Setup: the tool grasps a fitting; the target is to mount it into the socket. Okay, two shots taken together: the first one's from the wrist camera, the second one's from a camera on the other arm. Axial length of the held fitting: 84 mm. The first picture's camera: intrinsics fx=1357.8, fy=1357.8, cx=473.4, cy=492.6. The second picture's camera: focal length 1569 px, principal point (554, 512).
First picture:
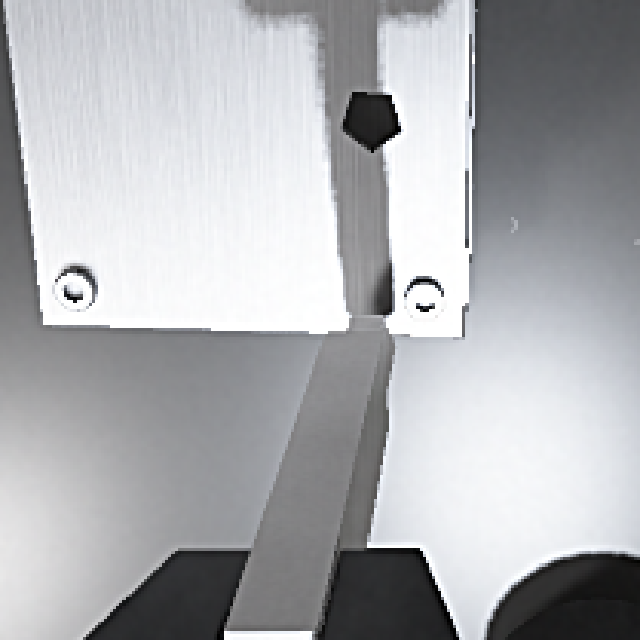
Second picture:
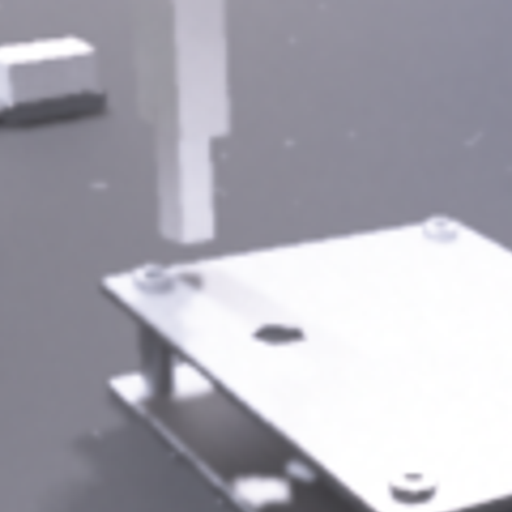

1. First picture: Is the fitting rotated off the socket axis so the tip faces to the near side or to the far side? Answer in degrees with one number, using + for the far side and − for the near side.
+1
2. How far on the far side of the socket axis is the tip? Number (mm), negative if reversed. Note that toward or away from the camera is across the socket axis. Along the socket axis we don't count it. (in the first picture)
+25.9
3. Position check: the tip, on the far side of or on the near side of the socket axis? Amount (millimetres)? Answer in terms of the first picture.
25.9 mm to the far side
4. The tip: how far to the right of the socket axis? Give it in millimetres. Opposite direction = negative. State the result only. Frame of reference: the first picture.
+8.3
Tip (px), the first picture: (368, 337)
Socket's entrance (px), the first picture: (371, 120)
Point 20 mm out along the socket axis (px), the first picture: (356, 154)
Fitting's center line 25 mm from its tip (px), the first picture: (350, 408)
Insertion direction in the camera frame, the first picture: [0.02, -0.44, 0.90]
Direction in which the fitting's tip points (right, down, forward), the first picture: [0.01, -0.43, 0.90]
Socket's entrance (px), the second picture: (278, 335)
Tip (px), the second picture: (188, 234)
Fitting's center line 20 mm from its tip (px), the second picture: (181, 92)
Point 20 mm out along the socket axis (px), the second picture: (275, 185)
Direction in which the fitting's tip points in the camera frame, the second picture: [-0.07, 0.87, 0.50]
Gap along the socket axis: 4.9 mm
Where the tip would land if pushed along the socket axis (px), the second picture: (190, 268)
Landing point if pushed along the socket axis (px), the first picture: (372, 324)
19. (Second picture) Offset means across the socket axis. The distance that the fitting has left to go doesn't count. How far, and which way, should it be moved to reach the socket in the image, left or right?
11.4 mm right
